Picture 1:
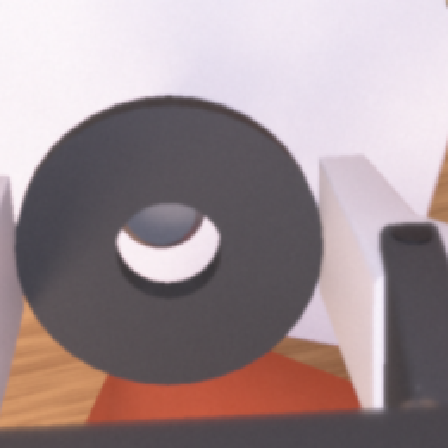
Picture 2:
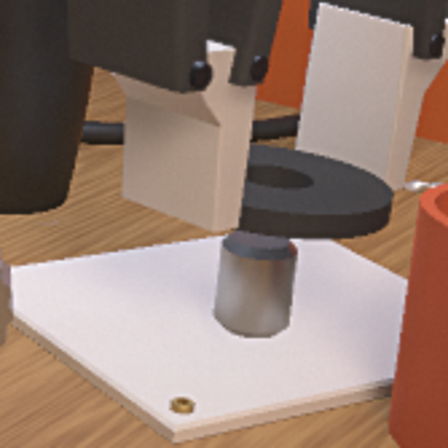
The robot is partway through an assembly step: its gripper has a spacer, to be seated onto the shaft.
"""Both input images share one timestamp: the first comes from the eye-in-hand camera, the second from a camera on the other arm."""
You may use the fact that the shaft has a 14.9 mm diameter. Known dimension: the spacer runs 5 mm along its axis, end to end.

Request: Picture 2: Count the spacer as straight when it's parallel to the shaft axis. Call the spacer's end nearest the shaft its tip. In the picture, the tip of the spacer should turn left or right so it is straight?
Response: right

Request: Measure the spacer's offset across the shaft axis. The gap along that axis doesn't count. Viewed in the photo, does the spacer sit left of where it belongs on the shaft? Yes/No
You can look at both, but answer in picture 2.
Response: No

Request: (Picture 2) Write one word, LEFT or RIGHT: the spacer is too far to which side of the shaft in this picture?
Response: RIGHT

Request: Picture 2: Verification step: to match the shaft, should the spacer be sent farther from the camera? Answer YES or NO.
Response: NO

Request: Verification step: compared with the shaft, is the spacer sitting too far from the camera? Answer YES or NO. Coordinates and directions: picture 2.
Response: YES

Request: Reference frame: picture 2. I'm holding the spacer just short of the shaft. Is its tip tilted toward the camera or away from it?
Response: Toward the camera.

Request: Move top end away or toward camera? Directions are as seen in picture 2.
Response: toward
